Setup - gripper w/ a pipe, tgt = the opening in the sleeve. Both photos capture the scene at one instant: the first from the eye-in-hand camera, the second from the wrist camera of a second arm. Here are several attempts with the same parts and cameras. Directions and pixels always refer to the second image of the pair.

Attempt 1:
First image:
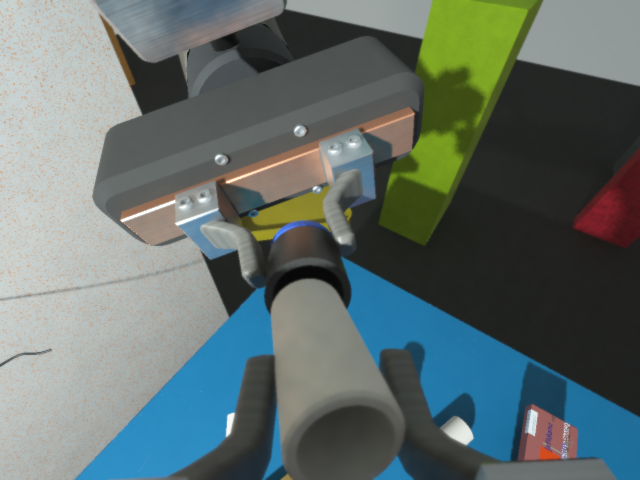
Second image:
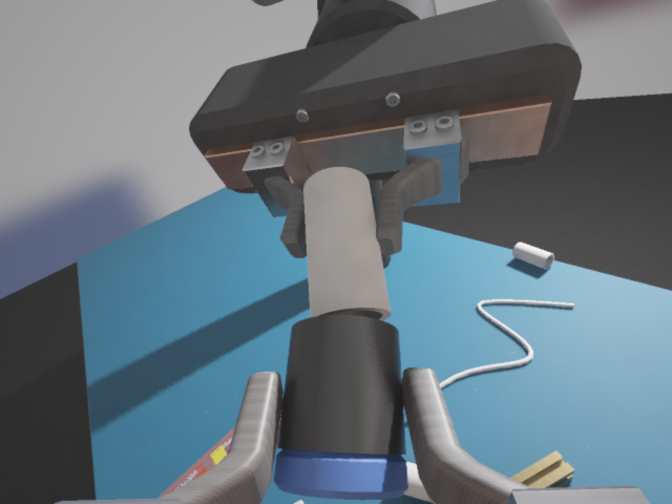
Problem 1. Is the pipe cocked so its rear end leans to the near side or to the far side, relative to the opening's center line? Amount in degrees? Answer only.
near side, 5°
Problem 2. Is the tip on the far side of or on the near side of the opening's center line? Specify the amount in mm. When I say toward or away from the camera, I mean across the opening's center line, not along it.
far side, 2.2 mm
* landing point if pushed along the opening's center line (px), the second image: [350, 335]
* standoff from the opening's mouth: 4.5 mm

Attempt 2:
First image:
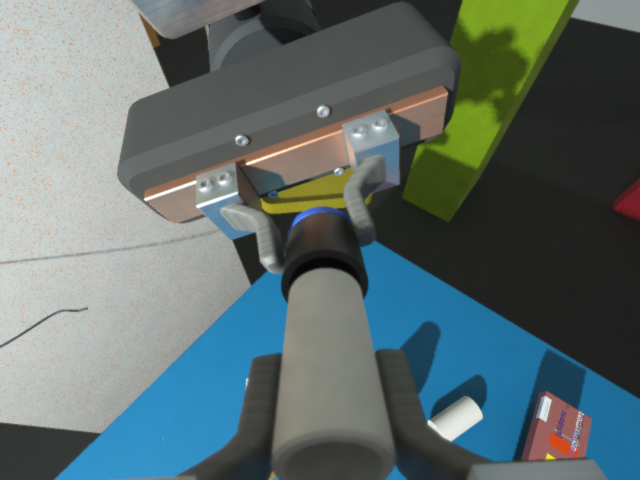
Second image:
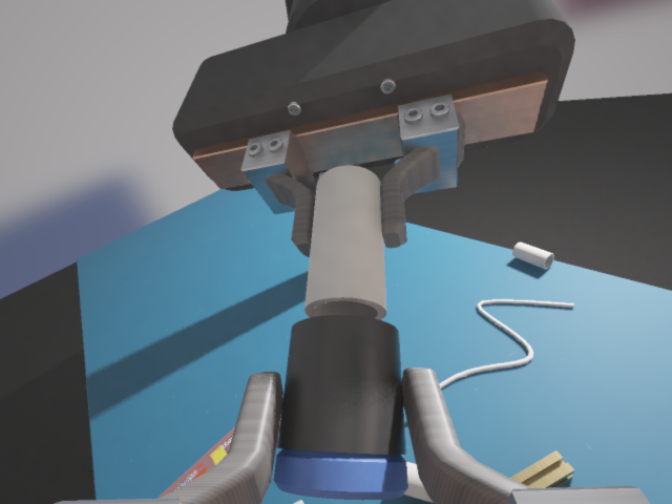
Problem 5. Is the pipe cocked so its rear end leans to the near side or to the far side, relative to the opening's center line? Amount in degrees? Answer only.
0°
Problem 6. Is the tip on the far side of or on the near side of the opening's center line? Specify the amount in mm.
0.0 mm
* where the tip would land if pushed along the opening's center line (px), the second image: [344, 333]
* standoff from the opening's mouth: 5.5 mm

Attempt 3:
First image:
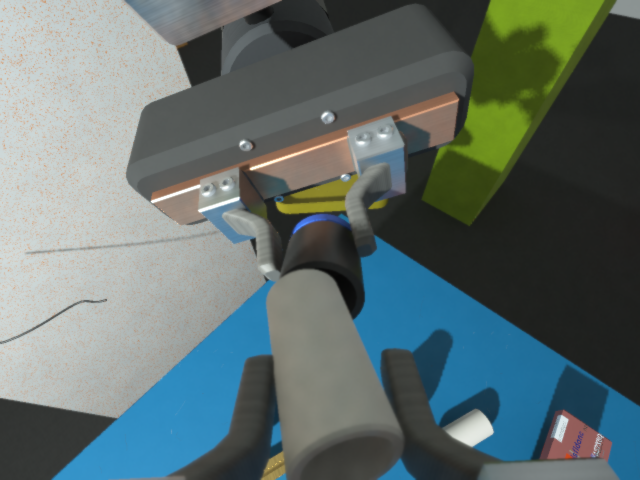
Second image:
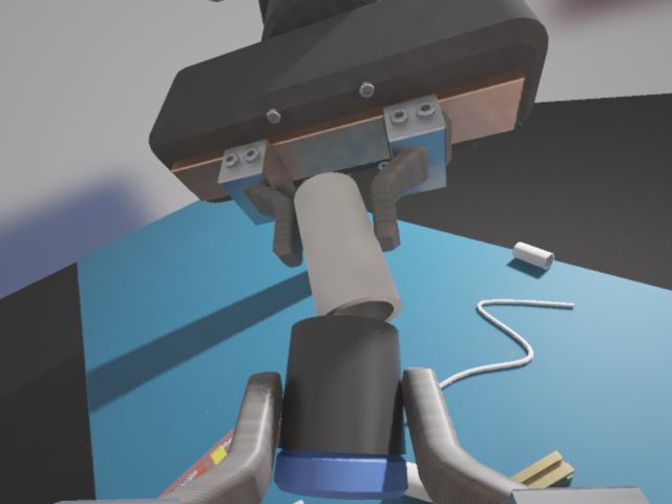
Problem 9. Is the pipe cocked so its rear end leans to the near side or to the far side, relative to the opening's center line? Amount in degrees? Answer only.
far side, 5°
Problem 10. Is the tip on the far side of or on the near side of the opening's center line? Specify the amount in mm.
near side, 3.3 mm
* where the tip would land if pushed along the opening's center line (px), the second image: [361, 329]
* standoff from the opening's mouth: 3.2 mm

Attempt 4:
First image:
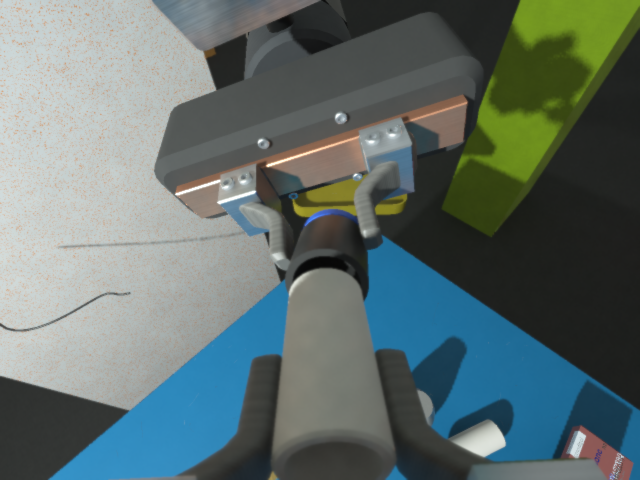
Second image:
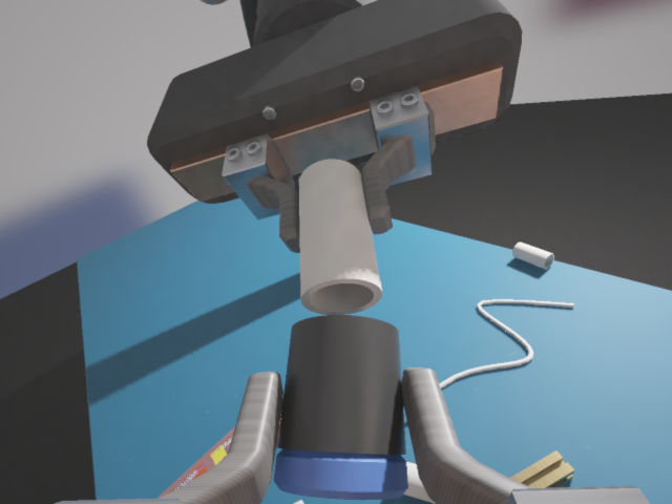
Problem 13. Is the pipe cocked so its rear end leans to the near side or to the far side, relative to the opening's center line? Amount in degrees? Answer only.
far side, 4°
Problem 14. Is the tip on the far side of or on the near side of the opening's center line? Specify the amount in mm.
near side, 1.6 mm
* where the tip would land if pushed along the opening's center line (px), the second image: [340, 331]
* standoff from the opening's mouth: 9.0 mm

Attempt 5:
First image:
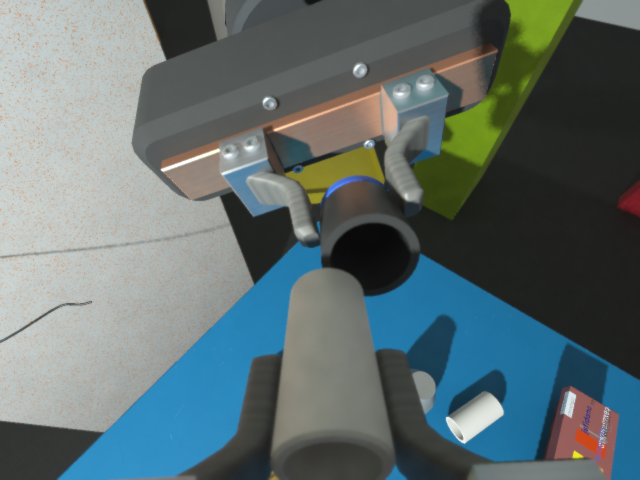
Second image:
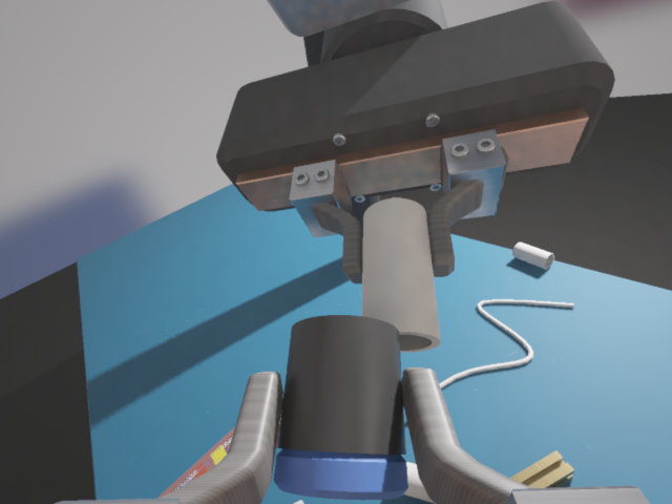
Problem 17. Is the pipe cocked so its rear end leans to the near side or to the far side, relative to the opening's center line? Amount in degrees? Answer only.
0°
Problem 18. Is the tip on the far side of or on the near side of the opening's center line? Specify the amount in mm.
far side, 10.9 mm
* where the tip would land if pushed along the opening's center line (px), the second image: [400, 344]
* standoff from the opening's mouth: 0.5 mm
